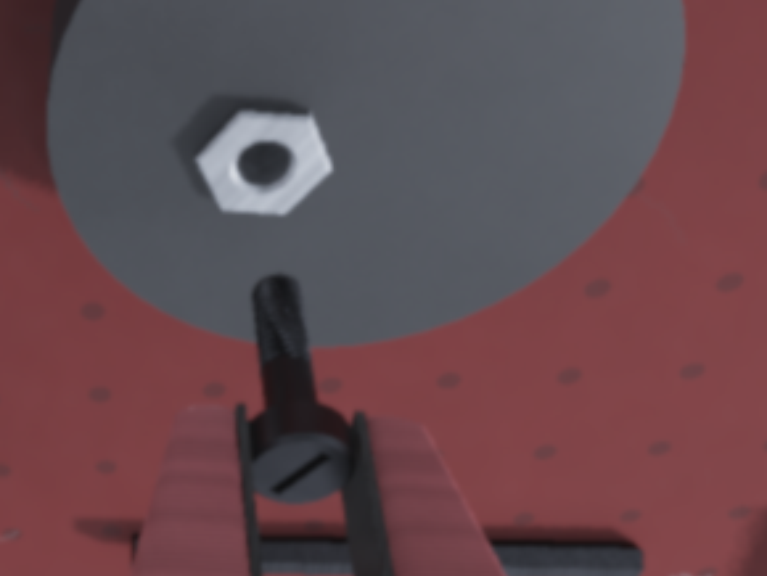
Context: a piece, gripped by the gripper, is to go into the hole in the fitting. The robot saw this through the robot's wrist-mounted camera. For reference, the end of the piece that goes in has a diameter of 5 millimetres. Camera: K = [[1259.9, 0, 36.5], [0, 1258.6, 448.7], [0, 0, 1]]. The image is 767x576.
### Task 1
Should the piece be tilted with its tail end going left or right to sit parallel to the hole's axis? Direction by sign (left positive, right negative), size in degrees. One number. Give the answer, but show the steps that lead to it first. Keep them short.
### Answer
Tip at [276, 291]
20 mm back along its center line: [296, 446]
If it were straight, that would be at [296, 446]
The difference has a component of 0.0 px right
At about 11.68 px/mm, that's 0.0 / 11.68 = 0.0 mm
Its tail end leans asin(0.0 / 20) = 0° that way
Answer: 0

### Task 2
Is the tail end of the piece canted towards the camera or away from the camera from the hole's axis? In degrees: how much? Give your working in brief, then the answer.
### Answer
If it were straight, the piece would be seen about 43° from end-on
It's seen about 43° from end-on
Its tail end leans 43 - 43 = 0°
Answer: 0 deg

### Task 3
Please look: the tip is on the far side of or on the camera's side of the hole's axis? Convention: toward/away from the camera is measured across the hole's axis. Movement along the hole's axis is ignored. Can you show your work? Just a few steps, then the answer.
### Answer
Tip at [276, 291], hole at [263, 167]
Gap along the axis ≈ 18.0 mm
Pushed straight in, it lands at [261, 178]
Its miss has a component of 10.3 px away from the camera
Scale that way ≈ 7.56 px/mm
Offset = 10.3 / 7.56 = 1.4 mm
Answer: far side

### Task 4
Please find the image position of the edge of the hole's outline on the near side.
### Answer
[260, 144]

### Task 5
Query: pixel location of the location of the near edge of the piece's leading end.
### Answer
[273, 273]

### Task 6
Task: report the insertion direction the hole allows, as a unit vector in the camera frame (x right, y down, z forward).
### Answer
[0.04, -0.76, 0.65]

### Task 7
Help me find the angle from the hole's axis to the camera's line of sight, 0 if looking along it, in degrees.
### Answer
37 deg

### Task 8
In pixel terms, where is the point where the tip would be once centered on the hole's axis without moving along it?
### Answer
[278, 280]
